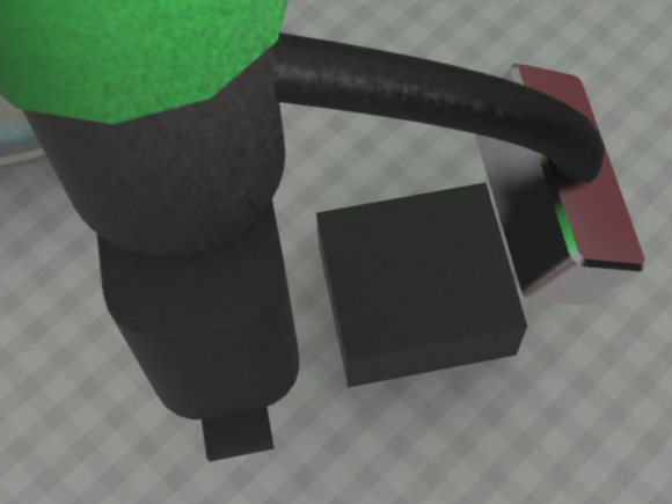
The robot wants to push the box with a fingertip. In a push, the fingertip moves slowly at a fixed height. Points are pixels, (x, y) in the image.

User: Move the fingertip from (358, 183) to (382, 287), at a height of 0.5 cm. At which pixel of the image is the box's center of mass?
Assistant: (417, 284)

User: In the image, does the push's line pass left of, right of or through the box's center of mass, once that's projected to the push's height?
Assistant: Left of it

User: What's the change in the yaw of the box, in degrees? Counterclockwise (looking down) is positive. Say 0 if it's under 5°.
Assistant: 16
